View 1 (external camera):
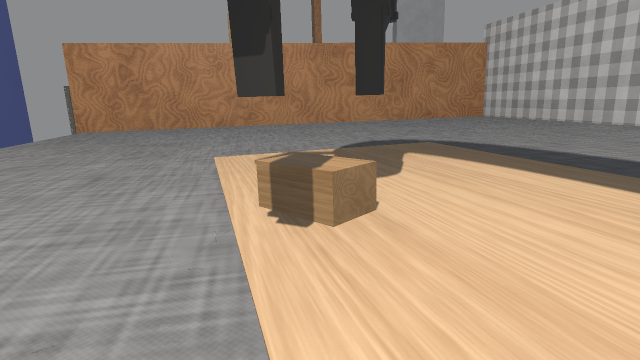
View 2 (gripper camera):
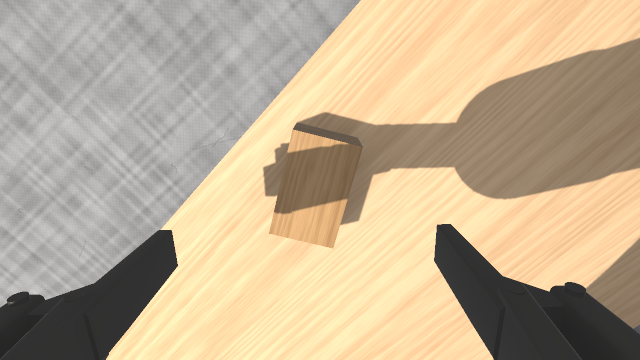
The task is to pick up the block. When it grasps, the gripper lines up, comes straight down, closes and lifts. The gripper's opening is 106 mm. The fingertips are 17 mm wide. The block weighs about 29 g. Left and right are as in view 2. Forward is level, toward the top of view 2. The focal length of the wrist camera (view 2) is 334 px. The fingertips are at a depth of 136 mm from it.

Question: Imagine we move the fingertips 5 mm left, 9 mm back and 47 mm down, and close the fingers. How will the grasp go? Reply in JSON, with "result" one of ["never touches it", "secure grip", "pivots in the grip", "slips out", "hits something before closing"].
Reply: {"result": "secure grip"}

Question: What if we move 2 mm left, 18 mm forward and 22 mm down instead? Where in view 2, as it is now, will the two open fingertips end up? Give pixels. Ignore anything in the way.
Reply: (186, 190) and (419, 184)

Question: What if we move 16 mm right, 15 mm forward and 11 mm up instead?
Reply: (200, 226) and (492, 220)

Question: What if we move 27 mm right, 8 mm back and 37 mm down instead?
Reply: (259, 228) and (463, 223)
